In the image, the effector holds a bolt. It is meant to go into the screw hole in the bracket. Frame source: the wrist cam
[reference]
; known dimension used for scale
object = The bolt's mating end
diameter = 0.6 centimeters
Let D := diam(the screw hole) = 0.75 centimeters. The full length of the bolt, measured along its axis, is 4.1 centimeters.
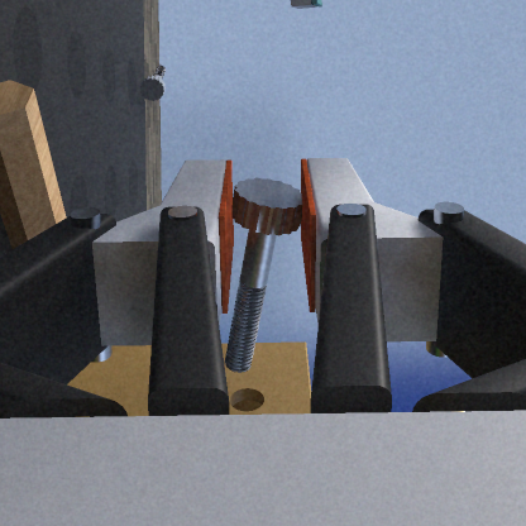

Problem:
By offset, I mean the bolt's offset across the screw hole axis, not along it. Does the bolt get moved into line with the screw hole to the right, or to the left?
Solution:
right
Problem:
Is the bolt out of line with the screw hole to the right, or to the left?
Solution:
left
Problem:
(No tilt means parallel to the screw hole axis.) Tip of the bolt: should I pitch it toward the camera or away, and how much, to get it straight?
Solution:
Toward, 2°
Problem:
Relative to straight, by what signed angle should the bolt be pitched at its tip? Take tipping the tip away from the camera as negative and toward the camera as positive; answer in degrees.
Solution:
+2°
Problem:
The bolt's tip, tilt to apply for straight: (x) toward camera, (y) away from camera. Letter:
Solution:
x
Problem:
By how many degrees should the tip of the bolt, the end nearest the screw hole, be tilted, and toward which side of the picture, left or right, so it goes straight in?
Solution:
11° to the right
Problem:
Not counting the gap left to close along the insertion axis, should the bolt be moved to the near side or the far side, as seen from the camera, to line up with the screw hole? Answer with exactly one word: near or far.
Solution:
near
